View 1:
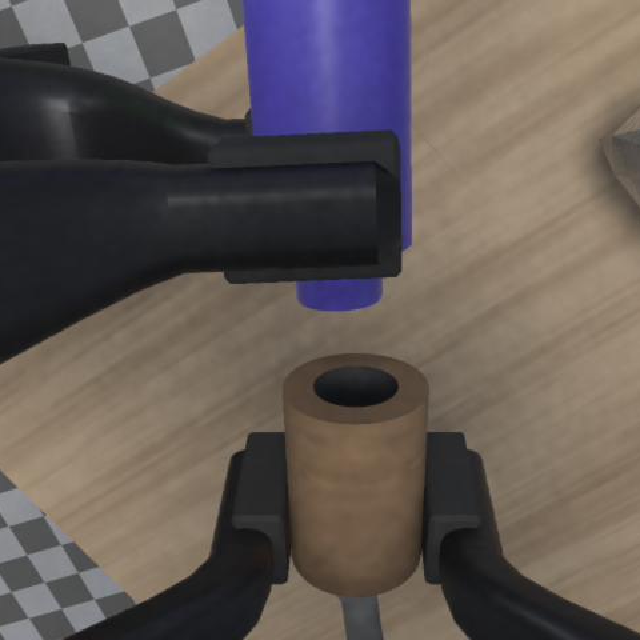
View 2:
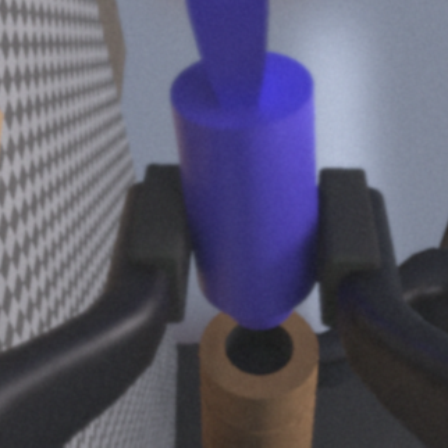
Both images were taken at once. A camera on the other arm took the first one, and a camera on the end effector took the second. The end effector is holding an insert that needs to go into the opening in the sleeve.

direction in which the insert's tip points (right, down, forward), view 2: [0.07, 0.85, 0.53]
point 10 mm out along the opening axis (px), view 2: (260, 293)
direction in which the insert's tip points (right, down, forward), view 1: [0.04, 0.93, 0.37]
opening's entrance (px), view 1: (355, 385)
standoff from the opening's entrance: 10 mm
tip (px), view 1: (339, 298)
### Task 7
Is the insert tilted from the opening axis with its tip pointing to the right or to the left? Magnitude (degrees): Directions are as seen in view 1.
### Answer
right, 1.7 deg
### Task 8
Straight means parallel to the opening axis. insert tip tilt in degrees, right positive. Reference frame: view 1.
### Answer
1.7
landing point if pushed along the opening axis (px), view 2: (258, 356)
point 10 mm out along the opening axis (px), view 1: (355, 301)
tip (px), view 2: (260, 301)
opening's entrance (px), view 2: (259, 346)
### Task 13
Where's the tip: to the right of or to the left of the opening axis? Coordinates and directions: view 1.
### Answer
left
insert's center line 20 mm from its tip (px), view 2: (249, 180)
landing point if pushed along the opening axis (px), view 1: (340, 385)
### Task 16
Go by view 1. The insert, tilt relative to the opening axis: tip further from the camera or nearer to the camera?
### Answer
nearer
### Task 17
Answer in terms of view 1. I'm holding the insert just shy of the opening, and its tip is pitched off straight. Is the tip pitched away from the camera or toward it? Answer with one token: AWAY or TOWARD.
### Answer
TOWARD
